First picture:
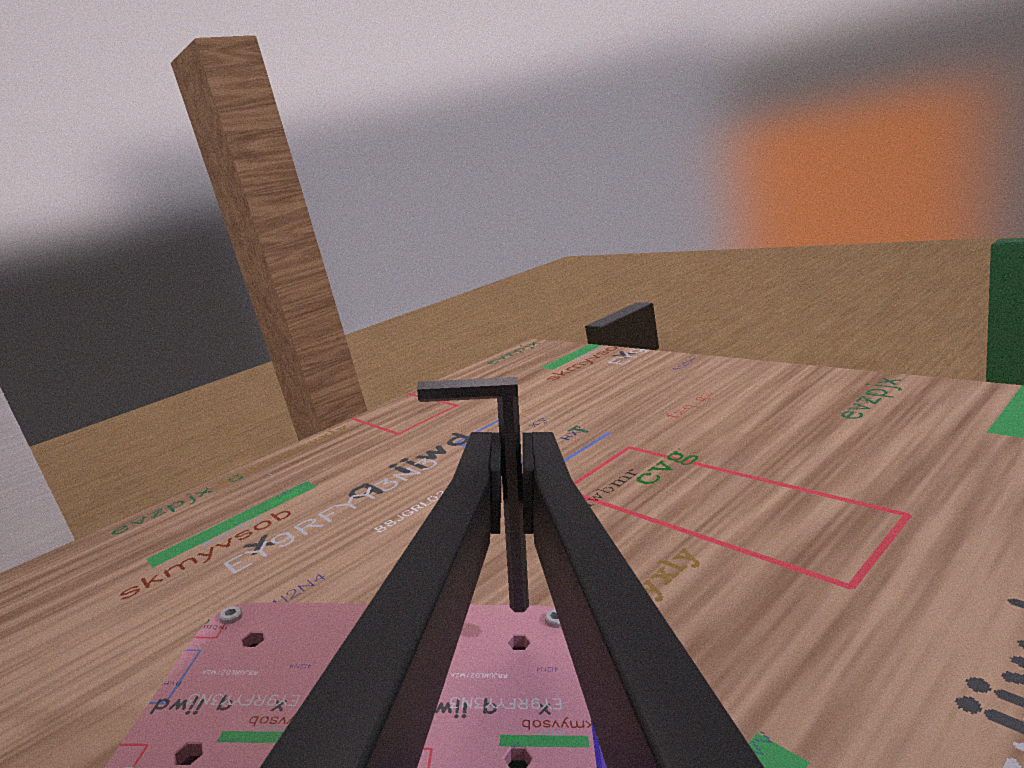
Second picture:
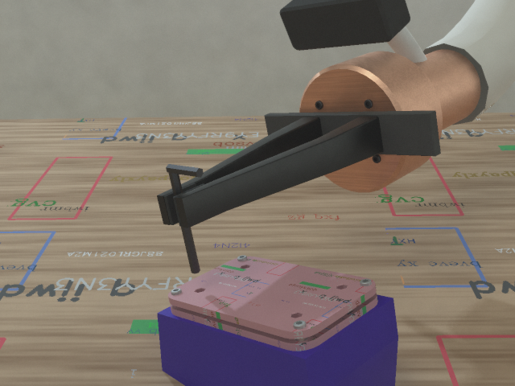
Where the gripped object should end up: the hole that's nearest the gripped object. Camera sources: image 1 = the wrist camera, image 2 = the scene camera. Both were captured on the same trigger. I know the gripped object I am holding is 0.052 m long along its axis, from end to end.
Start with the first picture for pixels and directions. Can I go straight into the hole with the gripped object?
Not yet. Tilt the gripped object's tail end 3.0° right and 3.8° to the near side, pivoting on its leading end. Then guide it straight in.
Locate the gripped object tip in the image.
(519, 608)
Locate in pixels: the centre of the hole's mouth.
(519, 642)
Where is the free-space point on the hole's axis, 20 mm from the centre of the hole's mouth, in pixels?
(519, 565)
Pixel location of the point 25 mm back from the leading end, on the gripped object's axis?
(513, 503)
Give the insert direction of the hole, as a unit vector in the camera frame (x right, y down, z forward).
[0.00, 0.94, 0.33]
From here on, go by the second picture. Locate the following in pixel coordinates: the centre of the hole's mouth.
(199, 290)
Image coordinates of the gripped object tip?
(195, 272)
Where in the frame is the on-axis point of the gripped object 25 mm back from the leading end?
(184, 222)
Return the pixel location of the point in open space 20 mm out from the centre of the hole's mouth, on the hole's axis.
(191, 249)
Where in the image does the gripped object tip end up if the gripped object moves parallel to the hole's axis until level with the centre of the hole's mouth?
(199, 290)
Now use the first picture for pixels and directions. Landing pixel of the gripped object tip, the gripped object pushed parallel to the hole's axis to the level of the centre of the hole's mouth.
(519, 641)
